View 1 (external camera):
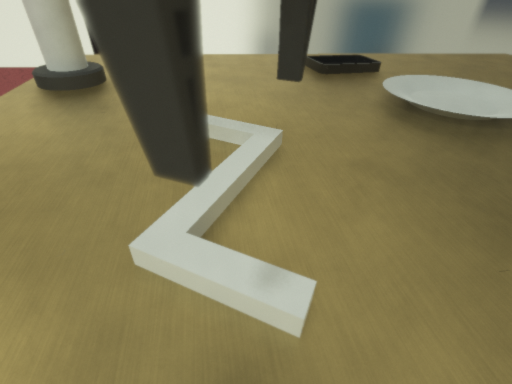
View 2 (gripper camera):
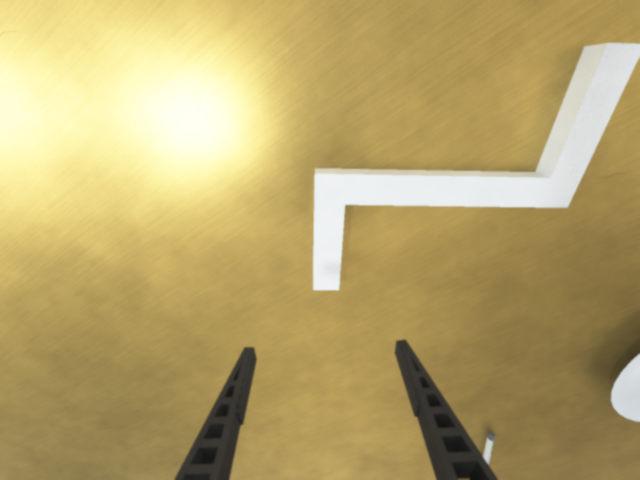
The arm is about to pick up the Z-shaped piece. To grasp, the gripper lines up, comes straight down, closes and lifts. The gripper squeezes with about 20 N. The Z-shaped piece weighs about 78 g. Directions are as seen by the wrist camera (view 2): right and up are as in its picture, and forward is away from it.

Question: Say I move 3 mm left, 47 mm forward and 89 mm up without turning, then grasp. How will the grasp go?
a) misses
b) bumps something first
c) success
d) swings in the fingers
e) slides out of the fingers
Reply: b

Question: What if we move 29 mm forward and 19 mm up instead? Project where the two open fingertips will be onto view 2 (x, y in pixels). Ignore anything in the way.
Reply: (267, 300) and (381, 294)

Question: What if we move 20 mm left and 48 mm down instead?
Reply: (213, 452) and (353, 446)

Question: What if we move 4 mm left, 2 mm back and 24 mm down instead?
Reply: (245, 406) and (386, 399)

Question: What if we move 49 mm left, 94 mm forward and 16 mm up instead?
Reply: (222, 287) and (304, 283)
